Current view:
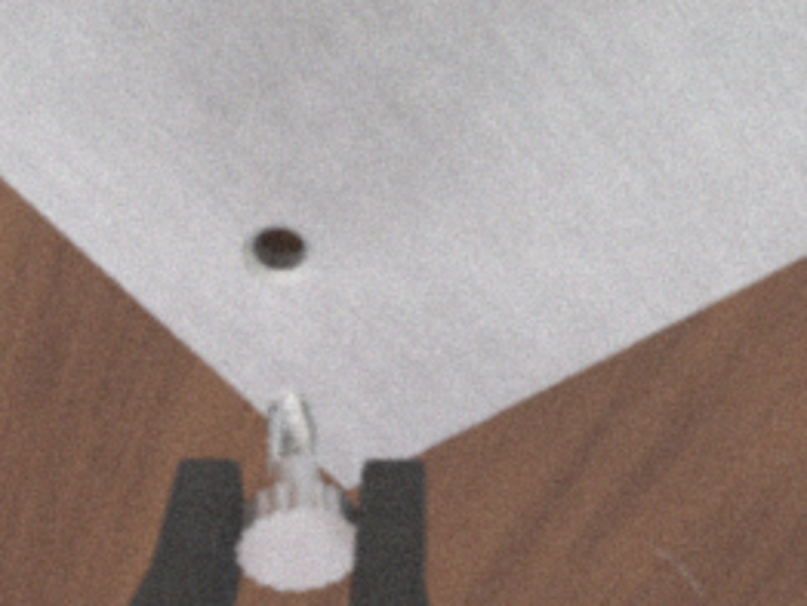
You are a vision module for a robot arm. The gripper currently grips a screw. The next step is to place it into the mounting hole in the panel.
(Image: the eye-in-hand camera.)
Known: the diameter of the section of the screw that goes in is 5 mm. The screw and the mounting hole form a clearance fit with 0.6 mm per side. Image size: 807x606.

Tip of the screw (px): (290, 405)
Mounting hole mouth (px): (278, 255)
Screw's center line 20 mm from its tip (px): (299, 550)
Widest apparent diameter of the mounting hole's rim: 55 px
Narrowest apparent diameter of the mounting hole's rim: 43 px
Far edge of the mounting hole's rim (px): (276, 276)
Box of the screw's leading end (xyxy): [267, 388, 313, 421]
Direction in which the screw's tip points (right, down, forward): [-0.13, -0.67, 0.73]
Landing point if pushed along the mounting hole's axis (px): (306, 282)
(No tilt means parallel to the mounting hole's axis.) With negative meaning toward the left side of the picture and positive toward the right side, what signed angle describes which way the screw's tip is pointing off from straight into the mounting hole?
-8°
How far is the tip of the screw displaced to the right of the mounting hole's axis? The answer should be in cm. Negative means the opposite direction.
0.36
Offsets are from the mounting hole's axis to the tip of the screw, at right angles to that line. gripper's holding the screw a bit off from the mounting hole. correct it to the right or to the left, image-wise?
to the left
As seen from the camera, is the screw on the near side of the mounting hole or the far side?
far
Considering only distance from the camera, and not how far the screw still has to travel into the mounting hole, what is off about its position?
It is too far from the camera
